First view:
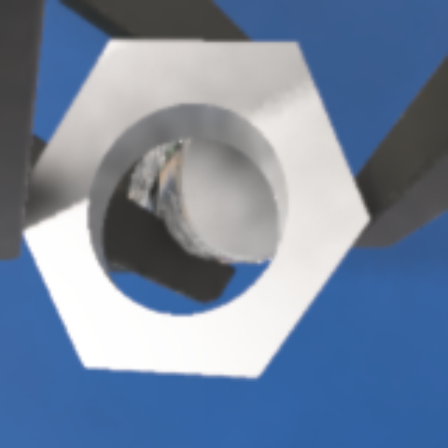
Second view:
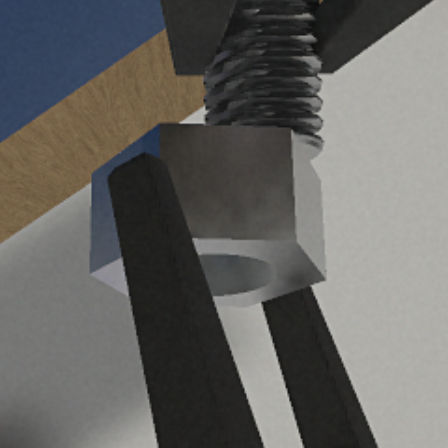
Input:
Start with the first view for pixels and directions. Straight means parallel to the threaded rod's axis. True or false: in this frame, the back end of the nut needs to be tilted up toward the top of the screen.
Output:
False
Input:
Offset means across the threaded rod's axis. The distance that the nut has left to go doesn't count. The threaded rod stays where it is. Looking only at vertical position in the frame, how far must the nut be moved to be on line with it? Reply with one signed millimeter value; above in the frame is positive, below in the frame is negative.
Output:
+8 mm
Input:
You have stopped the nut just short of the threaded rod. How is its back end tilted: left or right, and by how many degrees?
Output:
Left, 12°
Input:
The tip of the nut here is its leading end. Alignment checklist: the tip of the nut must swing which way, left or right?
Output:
left
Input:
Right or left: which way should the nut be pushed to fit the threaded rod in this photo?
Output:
It should be pushed to the right.
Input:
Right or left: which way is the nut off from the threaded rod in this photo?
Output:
It's off to the left.
